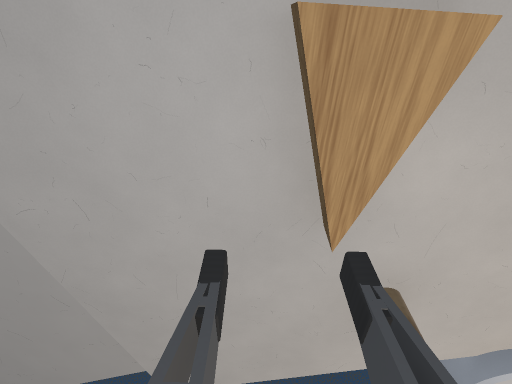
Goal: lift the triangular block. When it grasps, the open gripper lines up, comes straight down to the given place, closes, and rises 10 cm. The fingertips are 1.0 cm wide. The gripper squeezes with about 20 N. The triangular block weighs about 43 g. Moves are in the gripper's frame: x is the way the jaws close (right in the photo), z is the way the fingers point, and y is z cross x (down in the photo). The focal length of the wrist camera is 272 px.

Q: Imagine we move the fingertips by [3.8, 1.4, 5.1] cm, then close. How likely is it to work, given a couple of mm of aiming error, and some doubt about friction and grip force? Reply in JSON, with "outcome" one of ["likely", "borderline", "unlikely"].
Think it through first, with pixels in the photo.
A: Open fingertips: [311, 209] and [385, 210]
Their height above the table: 0.7 cm
Way in: clear.
The fingers overlap it by 1.4 cm from their tips.
Width at the pads: 1.2 cm
Once gripped, the pads press on it about 15° from head-on.
Weight: about 43 g
Center of mass: [360, 111], 5.3 cm horizontally from the middle of where it's gripped
The pads can hold that.
Answer: {"outcome": "likely"}

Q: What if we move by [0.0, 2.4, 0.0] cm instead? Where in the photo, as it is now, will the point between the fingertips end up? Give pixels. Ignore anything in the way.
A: [280, 306]

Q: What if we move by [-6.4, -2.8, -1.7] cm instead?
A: [26, 229]

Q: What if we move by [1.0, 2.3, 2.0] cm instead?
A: [299, 266]

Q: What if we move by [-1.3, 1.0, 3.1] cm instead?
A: [250, 228]
